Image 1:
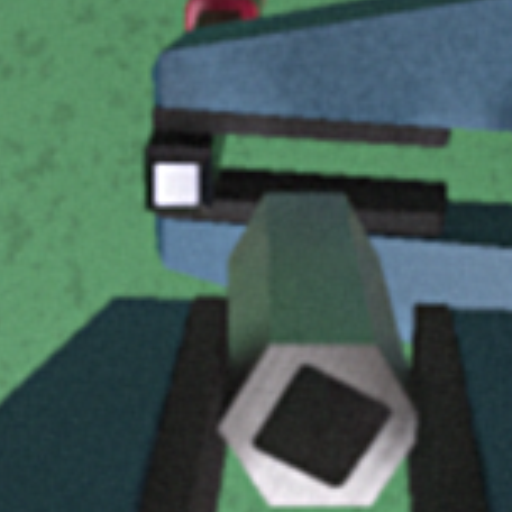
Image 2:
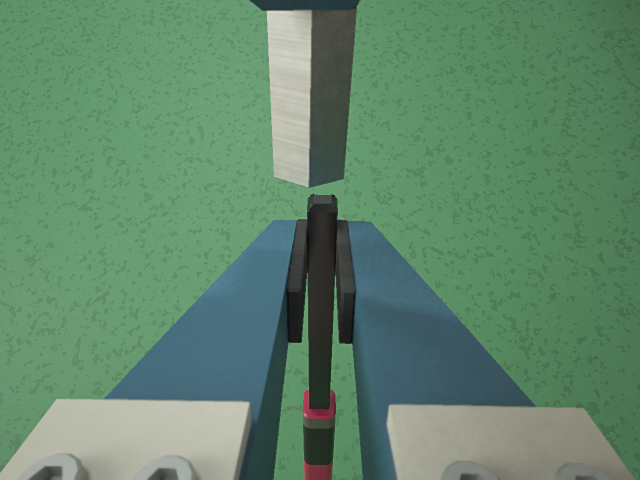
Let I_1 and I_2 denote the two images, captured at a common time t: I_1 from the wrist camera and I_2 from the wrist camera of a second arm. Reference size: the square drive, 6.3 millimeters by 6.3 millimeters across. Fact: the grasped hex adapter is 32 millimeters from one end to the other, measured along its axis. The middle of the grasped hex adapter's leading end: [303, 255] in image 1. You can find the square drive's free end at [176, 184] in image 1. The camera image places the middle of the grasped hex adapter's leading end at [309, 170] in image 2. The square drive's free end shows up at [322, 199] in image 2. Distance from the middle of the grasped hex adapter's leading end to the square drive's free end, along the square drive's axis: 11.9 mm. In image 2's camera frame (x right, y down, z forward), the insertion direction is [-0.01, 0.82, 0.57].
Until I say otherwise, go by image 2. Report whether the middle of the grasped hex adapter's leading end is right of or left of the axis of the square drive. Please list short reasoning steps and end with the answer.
Leading end at [309, 170], square drive at [322, 199]
Gap along the axis ≈ 11.9 mm
Pushed straight on, it lands at [309, 230]
Its miss has a component of 12.6 px left
Scale that way ≈ 5.12 px/mm
Offset = 12.6 / 5.12 = 2.5 mm
=> Left
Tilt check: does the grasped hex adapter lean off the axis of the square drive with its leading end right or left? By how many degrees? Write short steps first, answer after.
Leading end at [309, 170]
20 mm back along its center line: [311, 35]
If it were straight, that would be at [308, 34]
The difference has a component of 3.3 px right
At about 7.39 px/mm, that's 3.3 / 7.39 = 0.4 mm
Its back end leans asin(0.4 / 20) = 1° that way, so its leading end points left
=> Left, 1°
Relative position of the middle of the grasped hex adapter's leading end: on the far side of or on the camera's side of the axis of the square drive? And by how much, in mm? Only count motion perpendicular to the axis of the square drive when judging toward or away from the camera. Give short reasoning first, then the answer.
Image 2: leading end at [309, 170], square drive at [322, 199]
Image 1: leading end at [303, 255], square drive at [176, 184]
Let g be the gap along the axis, d the offset away from image 2's camera, and s the offset to the right in image 2
s ≈ -2.5 mm
In image 2 it looks 4.7 mm out along the axis: 0.88 g + 0.48 d + 0.01 s = 4.7
In image 1 it looks 11.9 mm across the axis (right is positive): -0.96 d - 0.3 s = 11.9
Solving: g = 11.7 mm, d = -11.6 mm
=> Camera's side, 11.6 mm
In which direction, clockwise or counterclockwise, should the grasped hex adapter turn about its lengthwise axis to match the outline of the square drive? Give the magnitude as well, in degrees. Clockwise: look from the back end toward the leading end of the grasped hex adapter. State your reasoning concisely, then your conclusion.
Across its leading end, its midline runs from [279, 161] to [341, 179]
Matched to the square drive, that would run from [273, 168] to [345, 171]
So it's rolled about 29° clockwise
=> Counterclockwise, 29°
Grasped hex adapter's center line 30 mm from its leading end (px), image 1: [319, 411]
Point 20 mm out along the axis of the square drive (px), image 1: [154, 261]
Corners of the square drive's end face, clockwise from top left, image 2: [310, 193], [334, 193], [335, 205], [309, 205]
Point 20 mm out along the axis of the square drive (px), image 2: [324, 100]
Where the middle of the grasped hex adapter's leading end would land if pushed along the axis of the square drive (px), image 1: [303, 210]
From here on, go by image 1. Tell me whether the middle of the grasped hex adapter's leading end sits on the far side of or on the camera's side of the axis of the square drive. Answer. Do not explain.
Far side
